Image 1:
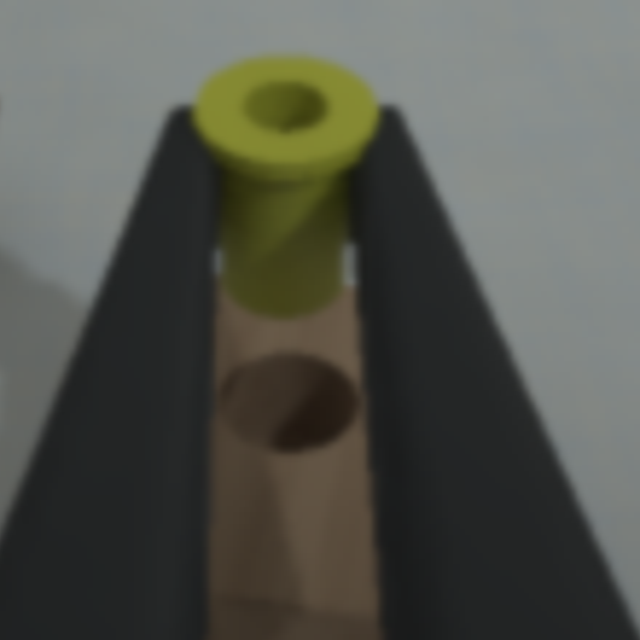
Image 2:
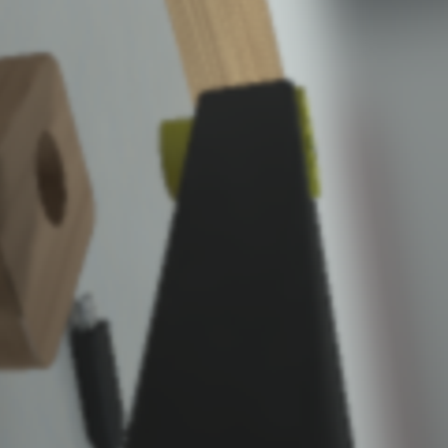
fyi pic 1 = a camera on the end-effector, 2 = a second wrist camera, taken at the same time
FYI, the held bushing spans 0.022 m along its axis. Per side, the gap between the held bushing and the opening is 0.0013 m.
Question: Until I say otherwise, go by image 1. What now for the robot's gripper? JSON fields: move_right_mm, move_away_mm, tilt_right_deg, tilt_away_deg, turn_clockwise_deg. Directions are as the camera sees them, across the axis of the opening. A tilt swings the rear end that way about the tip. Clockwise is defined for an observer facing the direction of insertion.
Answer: {"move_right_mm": 0.8, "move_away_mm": -0.4, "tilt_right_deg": 0, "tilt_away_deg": 0, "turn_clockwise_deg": 0}
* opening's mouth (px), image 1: x=288, y=401
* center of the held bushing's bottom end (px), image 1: x=283, y=276
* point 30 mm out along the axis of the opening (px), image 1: x=292, y=198
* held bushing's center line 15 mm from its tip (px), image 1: x=284, y=165
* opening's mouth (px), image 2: x=51, y=179
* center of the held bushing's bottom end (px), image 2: x=168, y=161
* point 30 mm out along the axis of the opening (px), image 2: x=240, y=157
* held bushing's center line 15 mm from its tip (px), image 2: x=264, y=148
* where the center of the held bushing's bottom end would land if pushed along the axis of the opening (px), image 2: x=50, y=173
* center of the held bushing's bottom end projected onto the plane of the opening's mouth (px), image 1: x=281, y=398
